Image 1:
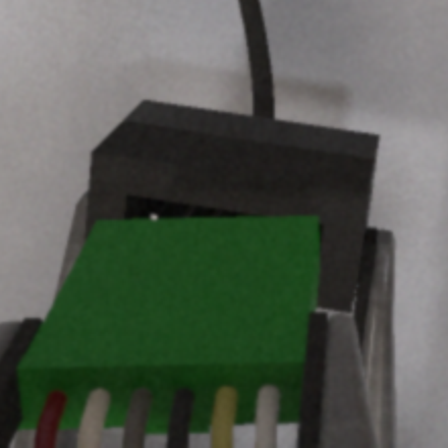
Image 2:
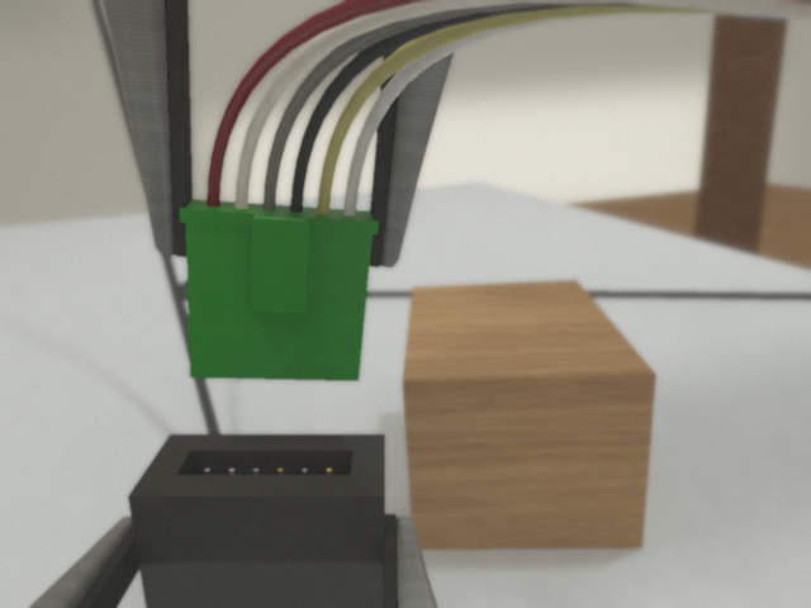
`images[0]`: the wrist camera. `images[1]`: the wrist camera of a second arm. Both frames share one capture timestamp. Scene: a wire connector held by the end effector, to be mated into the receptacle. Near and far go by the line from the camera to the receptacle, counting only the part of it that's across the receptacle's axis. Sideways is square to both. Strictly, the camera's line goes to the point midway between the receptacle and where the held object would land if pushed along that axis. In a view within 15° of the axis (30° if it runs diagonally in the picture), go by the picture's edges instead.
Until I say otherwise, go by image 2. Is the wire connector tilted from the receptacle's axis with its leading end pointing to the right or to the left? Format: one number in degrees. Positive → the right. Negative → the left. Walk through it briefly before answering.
Leading end at [277, 371]
20 mm back along its center line: [280, 262]
If it were straight, that would be at [269, 260]
The difference has a component of 10.5 px to the right
At about 6.23 px/mm, that's 10.5 / 6.23 = 1.7 mm
Its tail end leans asin(1.7 / 20) = 5° that way, so its leading end points to the left
So: -5

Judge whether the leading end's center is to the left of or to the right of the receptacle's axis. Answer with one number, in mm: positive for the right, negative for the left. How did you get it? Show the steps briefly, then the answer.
Leading end at [277, 371], receptacle at [267, 462]
Gap along the axis ≈ 14.2 mm
Pushed straight in, it lands at [281, 442]
Its miss has a component of 15.6 px to the right
Scale that way ≈ 5.78 px/mm
Offset = 15.6 / 5.78 = 2.7 mm
So: 2.7

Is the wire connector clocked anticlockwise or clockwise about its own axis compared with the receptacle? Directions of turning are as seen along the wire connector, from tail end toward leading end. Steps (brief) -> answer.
Across its leading end, its midline runs from [193, 369] to [357, 373]
Matched to the receptacle, that would run from [196, 363] to [357, 378]
So it's rolled about 8° anticlockwise
So: Anticlockwise

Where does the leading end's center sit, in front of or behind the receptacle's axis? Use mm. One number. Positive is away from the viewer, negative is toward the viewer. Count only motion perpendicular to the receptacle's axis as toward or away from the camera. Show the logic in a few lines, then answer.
Image 2: leading end at [277, 371], receptacle at [267, 462]
Image 1: leading end at [209, 240], receptacle at [221, 233]
Let g be the gap along the axis, d the offset away from image 2's camera, and s the offset to the right in image 2
s ≈ 2.7 mm
In image 2 it looks 15.1 mm out along the axis: 0.84 g + 0.54 d - 0.01 s = 15.1
In image 1 it looks 1.4 mm out along the axis: 0.5 g - 0.73 d - 0.47 s = 1.4
Solving: g = 14.1 mm, d = 6.0 mm
So: 6.0

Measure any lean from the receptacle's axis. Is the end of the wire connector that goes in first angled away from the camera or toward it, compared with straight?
away

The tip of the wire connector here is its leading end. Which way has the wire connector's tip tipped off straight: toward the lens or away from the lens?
Away from the lens, by 5°.
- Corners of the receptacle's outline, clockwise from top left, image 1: [126, 194], [323, 224], [317, 272], [122, 241]
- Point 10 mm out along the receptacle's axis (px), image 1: [203, 267]
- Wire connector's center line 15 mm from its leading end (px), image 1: [188, 311]
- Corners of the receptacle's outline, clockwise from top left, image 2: [190, 450], [353, 450], [350, 475], [175, 475]
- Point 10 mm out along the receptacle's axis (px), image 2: [263, 410]
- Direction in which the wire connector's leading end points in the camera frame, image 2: [-0.10, 0.93, 0.37]
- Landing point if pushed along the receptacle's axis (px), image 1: [235, 193]

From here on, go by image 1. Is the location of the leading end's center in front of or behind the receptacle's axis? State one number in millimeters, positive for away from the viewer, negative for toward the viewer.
-6.5

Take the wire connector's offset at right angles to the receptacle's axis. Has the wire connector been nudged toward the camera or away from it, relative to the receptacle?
Toward it
